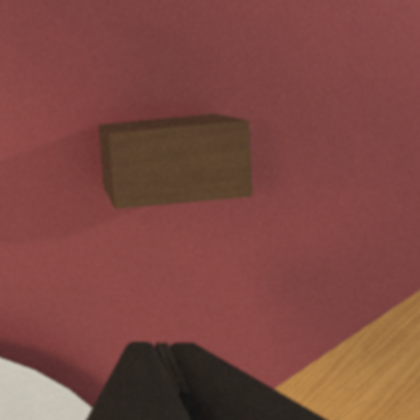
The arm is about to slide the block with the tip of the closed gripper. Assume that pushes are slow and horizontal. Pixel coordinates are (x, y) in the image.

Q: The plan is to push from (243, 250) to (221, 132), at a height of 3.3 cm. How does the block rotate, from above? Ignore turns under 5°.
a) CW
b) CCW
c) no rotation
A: b
